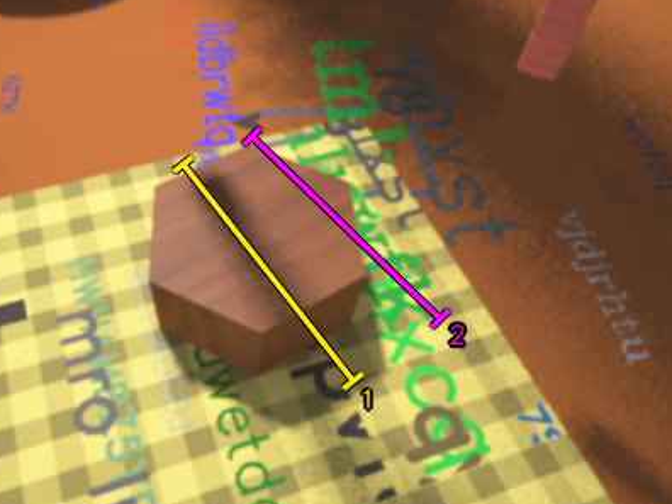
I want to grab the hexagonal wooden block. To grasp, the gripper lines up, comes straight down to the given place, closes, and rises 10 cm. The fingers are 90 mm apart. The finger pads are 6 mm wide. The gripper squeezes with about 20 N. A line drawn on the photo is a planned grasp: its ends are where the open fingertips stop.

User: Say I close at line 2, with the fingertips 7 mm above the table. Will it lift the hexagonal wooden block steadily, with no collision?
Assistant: No
